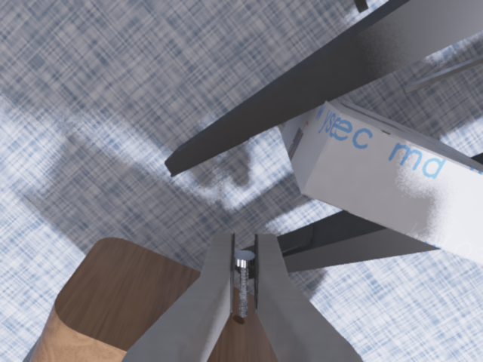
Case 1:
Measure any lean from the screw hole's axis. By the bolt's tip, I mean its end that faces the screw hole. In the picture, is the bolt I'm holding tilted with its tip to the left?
No

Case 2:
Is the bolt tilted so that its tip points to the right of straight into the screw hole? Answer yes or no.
yes

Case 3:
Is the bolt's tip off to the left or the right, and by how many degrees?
The right, 24°
